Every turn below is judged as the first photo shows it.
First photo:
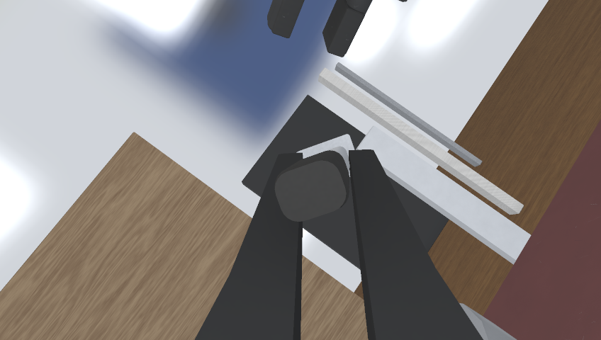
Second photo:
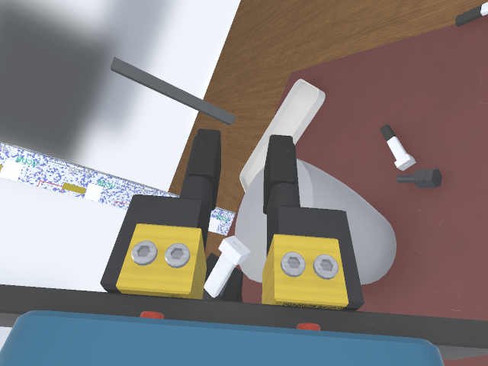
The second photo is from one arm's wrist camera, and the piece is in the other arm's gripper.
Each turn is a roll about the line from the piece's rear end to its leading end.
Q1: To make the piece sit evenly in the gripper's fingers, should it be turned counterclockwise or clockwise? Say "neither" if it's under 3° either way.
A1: clockwise
